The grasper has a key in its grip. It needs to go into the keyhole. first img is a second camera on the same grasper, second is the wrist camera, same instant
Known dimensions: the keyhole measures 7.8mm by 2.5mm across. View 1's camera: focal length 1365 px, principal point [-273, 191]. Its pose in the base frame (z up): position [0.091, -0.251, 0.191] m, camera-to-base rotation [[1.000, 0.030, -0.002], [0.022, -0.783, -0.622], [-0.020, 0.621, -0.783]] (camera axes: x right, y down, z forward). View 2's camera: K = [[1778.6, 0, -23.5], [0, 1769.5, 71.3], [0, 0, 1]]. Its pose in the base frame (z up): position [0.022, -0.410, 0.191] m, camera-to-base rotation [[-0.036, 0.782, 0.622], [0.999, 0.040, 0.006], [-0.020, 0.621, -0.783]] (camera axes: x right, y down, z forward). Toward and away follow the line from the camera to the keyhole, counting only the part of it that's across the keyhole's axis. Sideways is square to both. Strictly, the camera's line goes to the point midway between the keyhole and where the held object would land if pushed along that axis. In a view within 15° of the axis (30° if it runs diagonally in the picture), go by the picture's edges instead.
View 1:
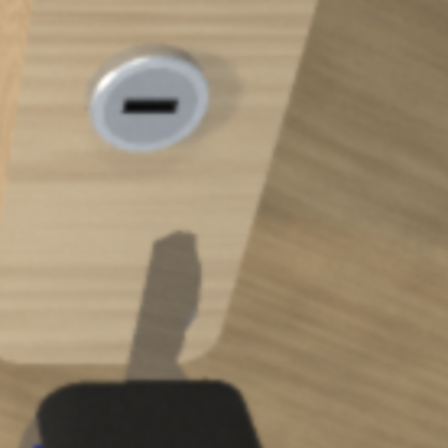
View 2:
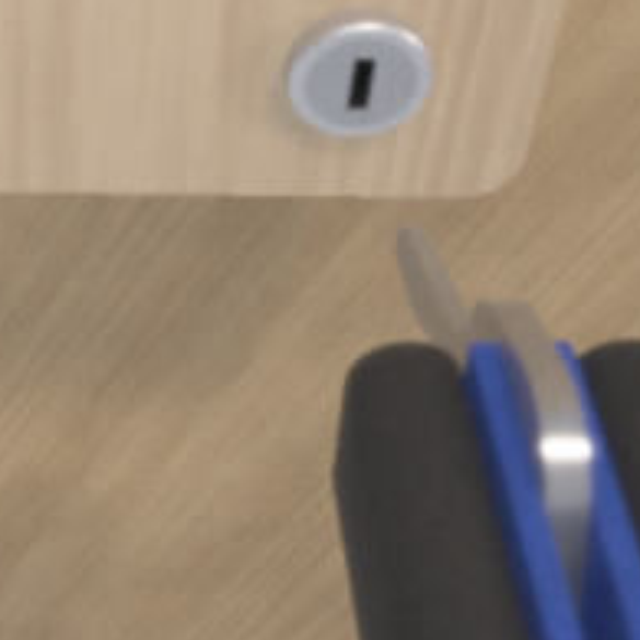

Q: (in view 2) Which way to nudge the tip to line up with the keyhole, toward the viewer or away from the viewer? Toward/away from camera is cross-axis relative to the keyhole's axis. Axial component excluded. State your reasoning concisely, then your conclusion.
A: View 2: tip at [406, 245], keyhole at [361, 83]
View 1: tip at [185, 238], keyhole at [150, 106]
Let g be the gap along the axis, d the offset away from view 2's camera, and s the offset to the right in view 2
s ≈ 0.6 mm
In view 2 it looks 17.5 mm out along the axis: 0.64 g + 0.77 d = 17.5
In view 1 it looks -1.8 mm across the axis (right is positive): 0.99 d + 0.15 s = -1.8
Solving: g = 29.6 mm, d = -1.9 mm
Final answer: Away

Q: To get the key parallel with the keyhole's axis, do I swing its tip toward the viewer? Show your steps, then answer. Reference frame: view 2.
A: Tip at [406, 245]
20 mm back along its center line: [447, 333]
If it were straight, that would be at [441, 391]
The difference has a component of 46.4 px toward the viewer
At about 7.08 px/mm, that's 46.4 / 7.08 = 6.6 mm
Its back end leans asin(6.6 / 20) = 19° that way, so its tip points away from the viewer
Final answer: Yes

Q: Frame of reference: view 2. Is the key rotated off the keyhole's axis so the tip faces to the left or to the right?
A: Left
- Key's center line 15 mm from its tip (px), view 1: [171, 315]
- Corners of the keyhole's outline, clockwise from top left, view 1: [124, 99], [178, 99], [175, 113], [121, 113]
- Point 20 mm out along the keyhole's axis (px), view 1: [183, 192]
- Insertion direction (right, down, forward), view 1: [0.02, -0.62, 0.78]
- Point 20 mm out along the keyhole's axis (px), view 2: [388, 198]
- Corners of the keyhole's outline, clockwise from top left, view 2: [354, 57], [376, 57], [367, 109], [346, 109]
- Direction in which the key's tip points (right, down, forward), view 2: [0.03, -0.32, 0.95]
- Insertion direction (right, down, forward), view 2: [0.02, -0.62, 0.78]
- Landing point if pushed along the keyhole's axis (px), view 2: [363, 70]
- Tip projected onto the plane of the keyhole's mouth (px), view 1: [136, 106]

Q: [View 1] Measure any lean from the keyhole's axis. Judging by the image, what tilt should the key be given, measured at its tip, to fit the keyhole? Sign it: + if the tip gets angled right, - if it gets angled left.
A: -18°

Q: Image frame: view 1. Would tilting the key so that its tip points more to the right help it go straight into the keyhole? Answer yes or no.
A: no
